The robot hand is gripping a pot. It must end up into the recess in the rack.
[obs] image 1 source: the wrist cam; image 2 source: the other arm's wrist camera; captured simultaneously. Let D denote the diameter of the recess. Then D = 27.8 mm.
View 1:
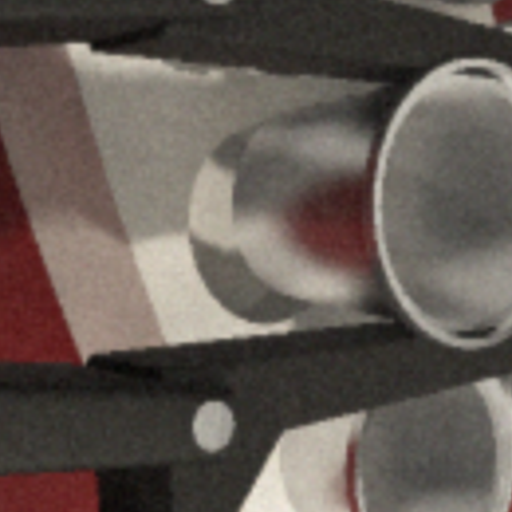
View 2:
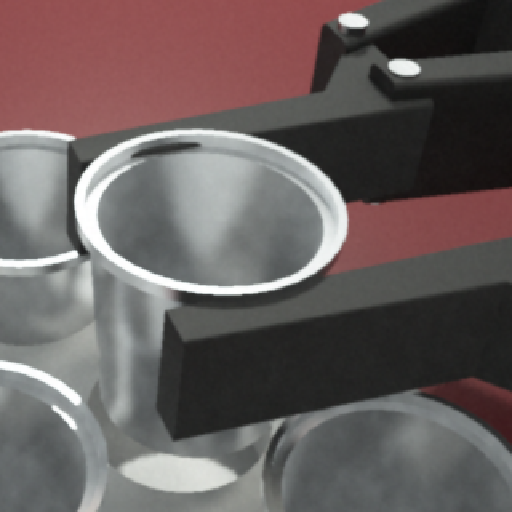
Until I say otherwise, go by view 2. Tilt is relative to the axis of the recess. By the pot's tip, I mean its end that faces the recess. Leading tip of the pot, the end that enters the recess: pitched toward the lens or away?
Toward the lens
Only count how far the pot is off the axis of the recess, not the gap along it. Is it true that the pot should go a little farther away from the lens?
Yes
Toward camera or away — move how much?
2 mm away from the camera.
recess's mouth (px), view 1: (268, 224)
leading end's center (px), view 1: (307, 202)
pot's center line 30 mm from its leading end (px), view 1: (465, 203)
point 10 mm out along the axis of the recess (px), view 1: (312, 222)
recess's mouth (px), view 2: (179, 414)
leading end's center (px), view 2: (189, 388)
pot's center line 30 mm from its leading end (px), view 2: (209, 220)
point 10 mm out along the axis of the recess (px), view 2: (183, 369)
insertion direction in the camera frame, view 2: [-0.04, 0.74, 0.67]
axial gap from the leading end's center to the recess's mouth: 9 mm
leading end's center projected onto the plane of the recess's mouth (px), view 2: (185, 428)
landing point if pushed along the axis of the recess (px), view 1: (268, 205)
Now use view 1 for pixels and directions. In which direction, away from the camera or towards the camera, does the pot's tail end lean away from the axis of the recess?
towards
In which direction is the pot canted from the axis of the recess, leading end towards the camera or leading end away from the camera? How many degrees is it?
away, 2 degrees
